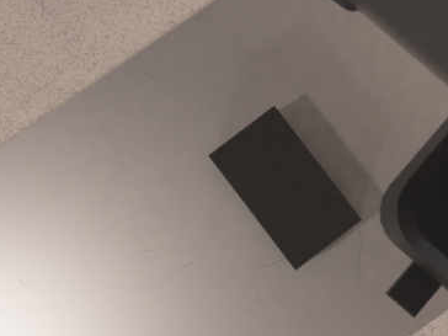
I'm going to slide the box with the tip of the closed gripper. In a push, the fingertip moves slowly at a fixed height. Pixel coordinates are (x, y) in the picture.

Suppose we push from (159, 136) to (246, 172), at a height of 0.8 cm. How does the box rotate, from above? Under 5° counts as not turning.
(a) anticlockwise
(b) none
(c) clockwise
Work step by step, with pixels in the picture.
In the picture, it goes mostly right.
The center of mass is at (284, 188).
The push's line passes through the center of mass.
Pushing right, through the center of mass, slides it with almost no turn.
Answer: b
